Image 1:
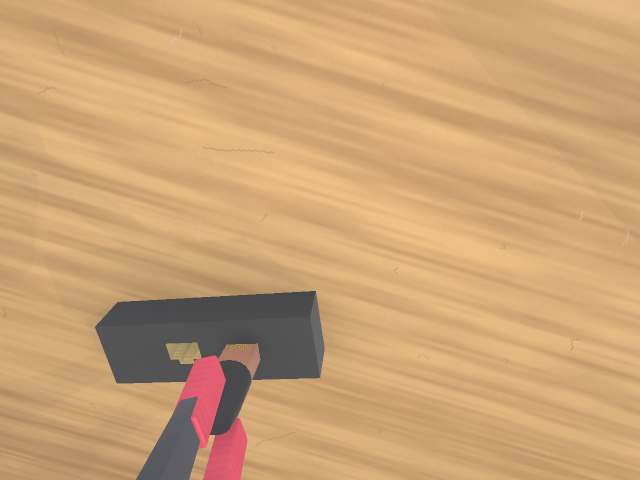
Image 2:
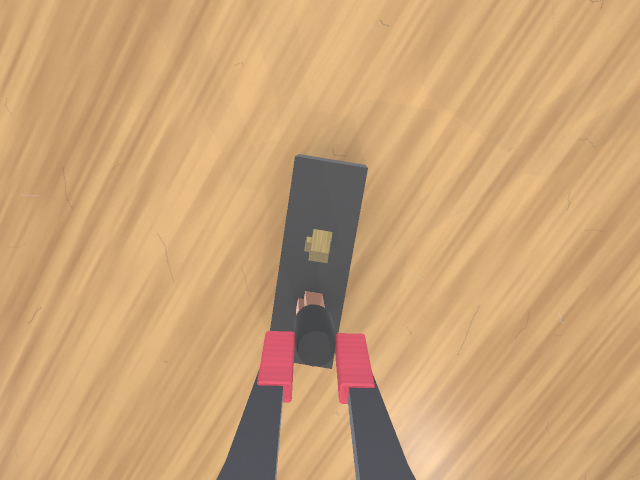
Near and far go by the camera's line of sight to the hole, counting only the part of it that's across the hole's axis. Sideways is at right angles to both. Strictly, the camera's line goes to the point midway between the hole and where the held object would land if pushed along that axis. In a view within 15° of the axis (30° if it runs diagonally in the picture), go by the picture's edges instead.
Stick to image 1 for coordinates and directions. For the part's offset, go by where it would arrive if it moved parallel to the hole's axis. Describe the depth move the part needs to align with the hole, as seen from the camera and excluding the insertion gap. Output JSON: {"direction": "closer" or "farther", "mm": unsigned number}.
{"direction": "farther", "mm": 13.2}

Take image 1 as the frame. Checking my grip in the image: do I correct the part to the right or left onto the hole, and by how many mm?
Left, 19.7 mm

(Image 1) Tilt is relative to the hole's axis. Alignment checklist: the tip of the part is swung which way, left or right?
right

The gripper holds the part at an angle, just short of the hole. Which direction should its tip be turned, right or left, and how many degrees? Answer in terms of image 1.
Left, 3 degrees

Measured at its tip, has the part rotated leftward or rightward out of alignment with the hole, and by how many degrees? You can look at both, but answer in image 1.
Rightward, 3°

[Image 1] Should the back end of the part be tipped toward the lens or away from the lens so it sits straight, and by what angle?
Away from the lens, 5°

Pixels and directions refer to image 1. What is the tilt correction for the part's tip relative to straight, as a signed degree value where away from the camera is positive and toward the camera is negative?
-5°
